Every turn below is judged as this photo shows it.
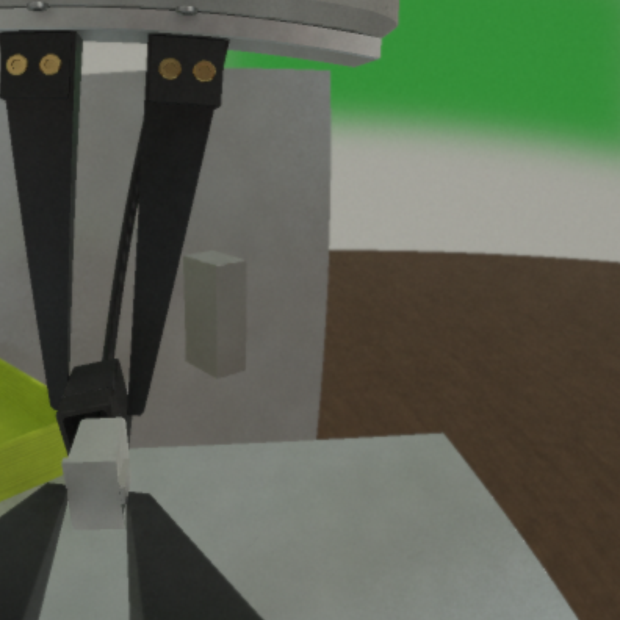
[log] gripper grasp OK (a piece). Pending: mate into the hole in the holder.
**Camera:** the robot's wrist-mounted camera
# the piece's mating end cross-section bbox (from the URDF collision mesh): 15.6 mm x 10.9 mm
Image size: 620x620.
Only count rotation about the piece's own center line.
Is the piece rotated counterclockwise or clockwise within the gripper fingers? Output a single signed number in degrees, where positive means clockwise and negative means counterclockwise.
-12
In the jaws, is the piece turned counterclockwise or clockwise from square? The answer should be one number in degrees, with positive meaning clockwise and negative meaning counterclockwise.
-12
